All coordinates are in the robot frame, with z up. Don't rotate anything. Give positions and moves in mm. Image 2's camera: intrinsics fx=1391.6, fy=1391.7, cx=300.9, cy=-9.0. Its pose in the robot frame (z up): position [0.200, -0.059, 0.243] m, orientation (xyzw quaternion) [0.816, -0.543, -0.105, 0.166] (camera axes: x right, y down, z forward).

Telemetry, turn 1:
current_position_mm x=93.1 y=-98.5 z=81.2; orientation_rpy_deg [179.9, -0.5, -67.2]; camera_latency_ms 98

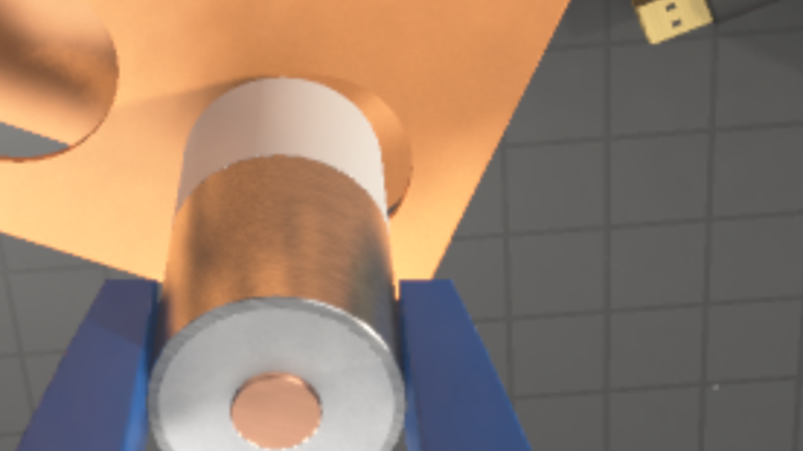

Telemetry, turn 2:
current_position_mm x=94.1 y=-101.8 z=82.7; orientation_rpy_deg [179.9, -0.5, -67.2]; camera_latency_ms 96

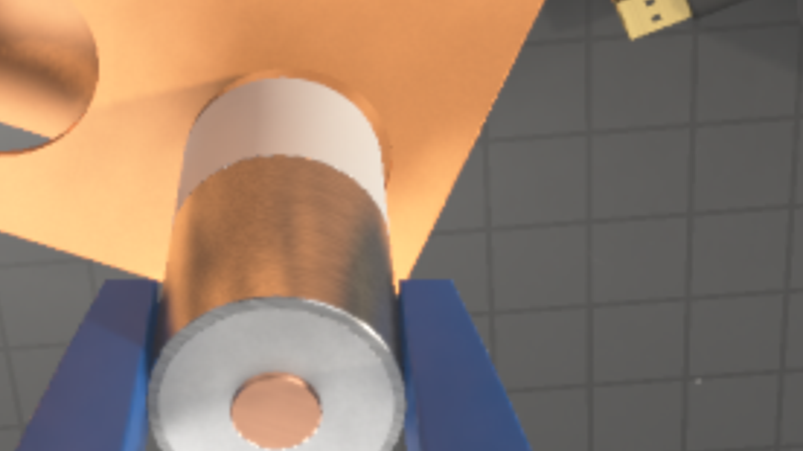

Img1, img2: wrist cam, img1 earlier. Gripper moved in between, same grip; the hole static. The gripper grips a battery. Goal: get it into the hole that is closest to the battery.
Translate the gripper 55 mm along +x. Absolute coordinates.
x=149.1 y=-101.8 z=82.7
